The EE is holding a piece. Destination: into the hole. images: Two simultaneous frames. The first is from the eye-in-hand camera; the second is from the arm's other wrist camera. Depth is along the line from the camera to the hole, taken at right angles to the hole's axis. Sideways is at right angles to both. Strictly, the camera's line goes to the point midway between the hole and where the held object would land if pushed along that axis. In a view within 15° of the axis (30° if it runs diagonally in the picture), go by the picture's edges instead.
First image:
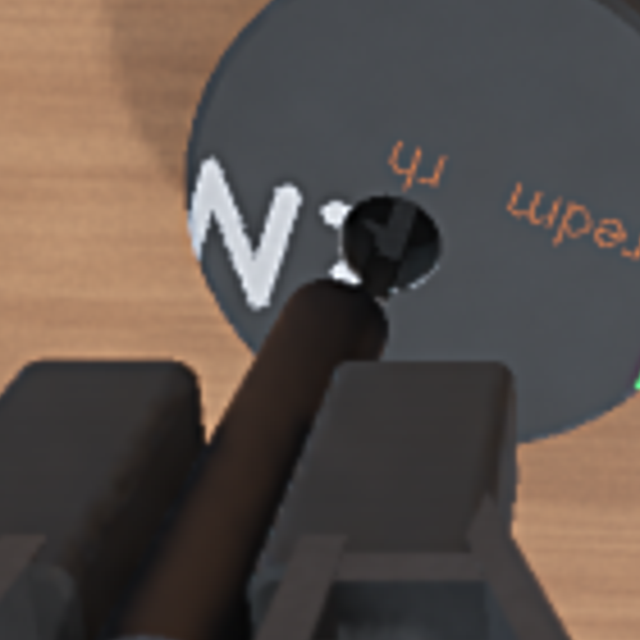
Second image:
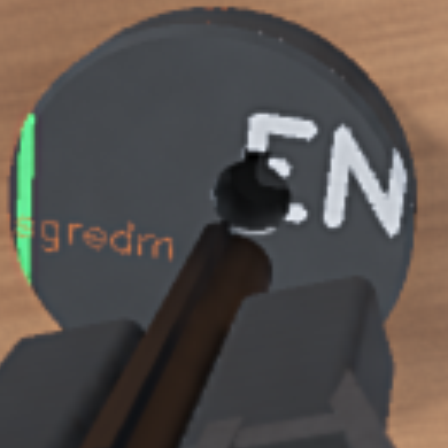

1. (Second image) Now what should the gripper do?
Turn the piece 21 degrees clockwise, as seen from its back end. Move the piece 1.4 mm left. Then push it straight in.
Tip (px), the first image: x=334, y=327
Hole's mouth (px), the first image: x=389, y=244
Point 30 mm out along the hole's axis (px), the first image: x=313, y=425
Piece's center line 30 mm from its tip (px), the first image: x=211, y=585
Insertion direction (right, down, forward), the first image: [0.03, -0.37, 0.93]
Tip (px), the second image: x=231, y=271
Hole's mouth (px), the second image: x=251, y=198
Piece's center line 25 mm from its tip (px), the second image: x=171, y=405
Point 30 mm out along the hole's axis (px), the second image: x=189, y=323
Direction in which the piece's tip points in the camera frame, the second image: [-0.01, -0.33, 0.94]
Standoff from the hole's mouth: 17.8 mm
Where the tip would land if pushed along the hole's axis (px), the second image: x=263, y=204
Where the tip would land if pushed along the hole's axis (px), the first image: x=376, y=232
